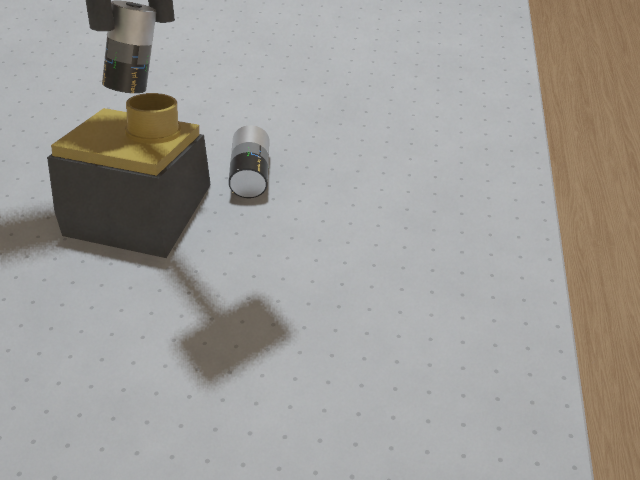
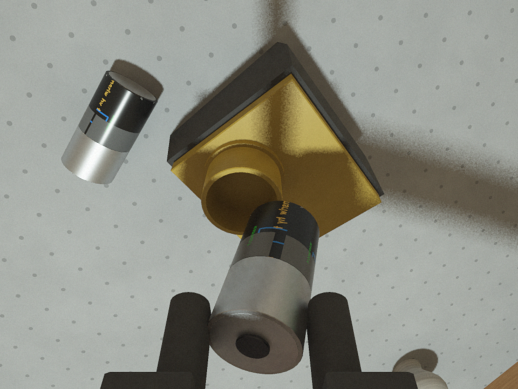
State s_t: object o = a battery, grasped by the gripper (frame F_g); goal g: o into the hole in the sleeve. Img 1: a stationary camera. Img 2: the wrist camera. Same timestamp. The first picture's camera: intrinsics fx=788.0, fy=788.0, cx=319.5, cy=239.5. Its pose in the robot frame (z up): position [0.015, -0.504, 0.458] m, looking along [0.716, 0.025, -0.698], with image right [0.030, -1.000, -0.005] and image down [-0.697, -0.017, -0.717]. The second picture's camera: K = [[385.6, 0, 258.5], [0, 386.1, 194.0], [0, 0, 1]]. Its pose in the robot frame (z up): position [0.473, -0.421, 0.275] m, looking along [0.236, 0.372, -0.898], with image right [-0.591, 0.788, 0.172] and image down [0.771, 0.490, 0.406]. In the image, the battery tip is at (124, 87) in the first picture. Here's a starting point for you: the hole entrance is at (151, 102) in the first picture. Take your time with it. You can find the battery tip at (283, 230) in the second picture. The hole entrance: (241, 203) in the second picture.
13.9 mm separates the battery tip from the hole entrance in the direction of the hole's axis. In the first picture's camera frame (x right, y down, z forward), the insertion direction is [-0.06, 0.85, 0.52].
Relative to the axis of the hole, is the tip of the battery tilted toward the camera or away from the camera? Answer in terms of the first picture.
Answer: toward

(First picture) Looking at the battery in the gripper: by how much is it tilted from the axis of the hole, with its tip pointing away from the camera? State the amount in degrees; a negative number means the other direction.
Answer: -6

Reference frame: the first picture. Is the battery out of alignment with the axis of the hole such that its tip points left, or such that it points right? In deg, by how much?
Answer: 10 degrees left

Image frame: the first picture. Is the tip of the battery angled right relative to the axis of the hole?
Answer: no

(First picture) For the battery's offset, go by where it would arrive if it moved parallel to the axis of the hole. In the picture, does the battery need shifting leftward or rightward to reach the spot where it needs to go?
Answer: It needs shifting rightward.

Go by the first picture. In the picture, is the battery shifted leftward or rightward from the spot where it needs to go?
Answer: It's shifted leftward.

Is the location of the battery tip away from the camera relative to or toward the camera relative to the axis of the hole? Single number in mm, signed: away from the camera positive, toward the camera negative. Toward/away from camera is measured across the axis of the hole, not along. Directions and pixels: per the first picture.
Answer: -3.1

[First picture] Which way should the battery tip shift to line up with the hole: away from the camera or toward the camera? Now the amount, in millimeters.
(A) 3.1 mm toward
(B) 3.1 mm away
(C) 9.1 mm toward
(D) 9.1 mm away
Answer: B

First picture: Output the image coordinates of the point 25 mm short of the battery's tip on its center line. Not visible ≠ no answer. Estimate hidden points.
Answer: (128, 54)

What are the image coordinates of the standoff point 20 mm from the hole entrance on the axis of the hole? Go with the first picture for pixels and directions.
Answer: (150, 77)

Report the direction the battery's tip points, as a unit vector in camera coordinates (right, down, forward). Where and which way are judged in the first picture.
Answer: [-0.21, 0.90, 0.39]

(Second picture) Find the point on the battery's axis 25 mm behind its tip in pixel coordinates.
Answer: (273, 268)

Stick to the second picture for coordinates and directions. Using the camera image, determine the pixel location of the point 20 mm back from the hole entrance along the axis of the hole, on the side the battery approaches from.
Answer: (239, 229)

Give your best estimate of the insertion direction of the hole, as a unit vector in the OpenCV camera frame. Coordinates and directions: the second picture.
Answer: [0.01, -0.54, 0.84]

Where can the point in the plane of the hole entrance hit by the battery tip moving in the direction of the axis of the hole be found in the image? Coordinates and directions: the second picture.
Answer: (281, 212)

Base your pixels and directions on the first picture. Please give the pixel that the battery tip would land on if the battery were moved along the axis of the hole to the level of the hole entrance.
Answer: (125, 104)

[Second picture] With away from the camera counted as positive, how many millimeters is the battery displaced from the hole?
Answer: 5.3 mm

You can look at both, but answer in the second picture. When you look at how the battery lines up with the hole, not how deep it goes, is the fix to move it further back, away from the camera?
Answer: No
